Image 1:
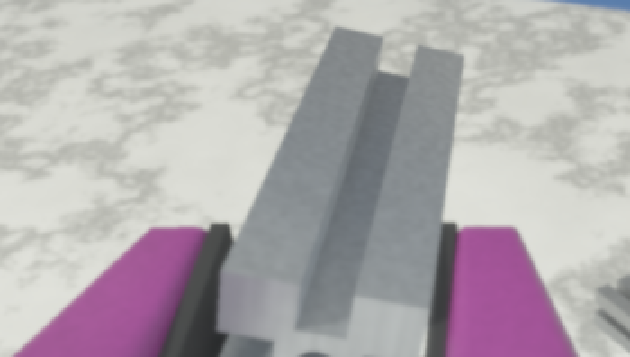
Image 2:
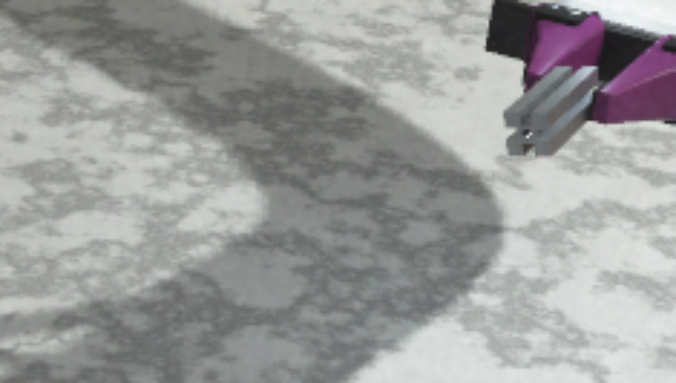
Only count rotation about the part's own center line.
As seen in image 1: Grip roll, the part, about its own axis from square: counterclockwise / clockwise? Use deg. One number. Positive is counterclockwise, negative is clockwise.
-13.5
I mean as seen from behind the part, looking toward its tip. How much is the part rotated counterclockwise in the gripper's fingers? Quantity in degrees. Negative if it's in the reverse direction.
-13.5
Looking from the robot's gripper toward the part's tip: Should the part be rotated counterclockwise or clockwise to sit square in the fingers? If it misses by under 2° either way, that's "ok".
Counterclockwise
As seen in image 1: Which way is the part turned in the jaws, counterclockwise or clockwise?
Clockwise
